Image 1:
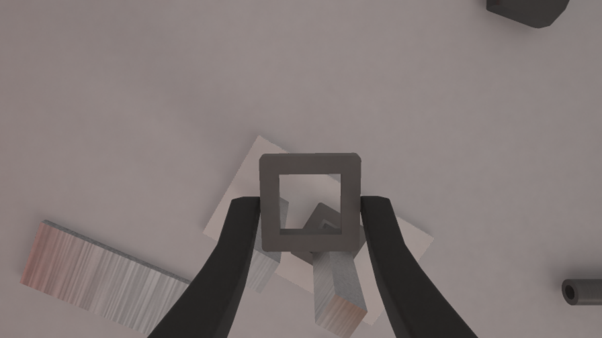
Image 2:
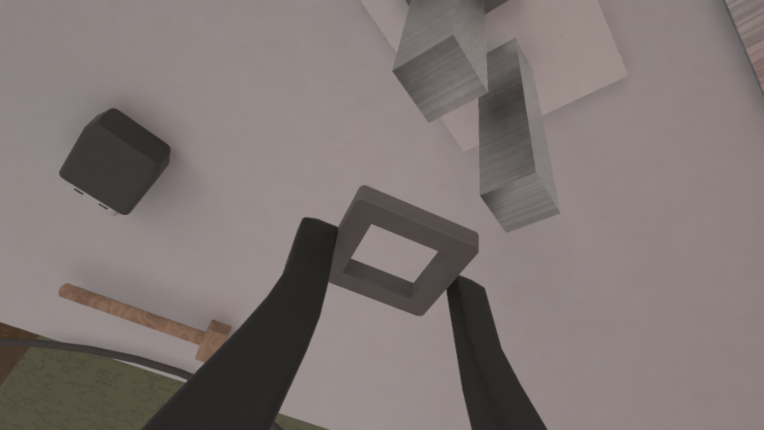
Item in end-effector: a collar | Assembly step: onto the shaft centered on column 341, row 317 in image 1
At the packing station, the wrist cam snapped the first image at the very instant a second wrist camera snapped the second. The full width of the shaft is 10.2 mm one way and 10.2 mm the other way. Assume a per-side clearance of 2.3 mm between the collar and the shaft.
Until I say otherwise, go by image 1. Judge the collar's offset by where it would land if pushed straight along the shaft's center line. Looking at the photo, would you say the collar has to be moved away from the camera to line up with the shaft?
Yes
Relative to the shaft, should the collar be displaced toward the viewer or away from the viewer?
Away from the viewer
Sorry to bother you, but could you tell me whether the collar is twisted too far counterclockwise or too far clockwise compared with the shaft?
Counterclockwise
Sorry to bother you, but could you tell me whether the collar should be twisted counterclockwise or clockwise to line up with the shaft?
Clockwise
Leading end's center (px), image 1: (310,200)
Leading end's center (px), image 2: (395,247)
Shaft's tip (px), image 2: (440,81)
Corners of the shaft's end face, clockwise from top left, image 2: (392,71), (453,34), (488,92), (428,123)
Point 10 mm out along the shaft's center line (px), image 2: (436,117)
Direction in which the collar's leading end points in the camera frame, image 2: [0.14, -0.67, 0.73]
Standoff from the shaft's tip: 1.9 mm
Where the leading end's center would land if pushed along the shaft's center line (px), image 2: (396,240)
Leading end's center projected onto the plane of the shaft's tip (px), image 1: (310,197)
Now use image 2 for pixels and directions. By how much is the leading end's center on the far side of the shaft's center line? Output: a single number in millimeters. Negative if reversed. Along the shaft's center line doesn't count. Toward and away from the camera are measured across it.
34.1
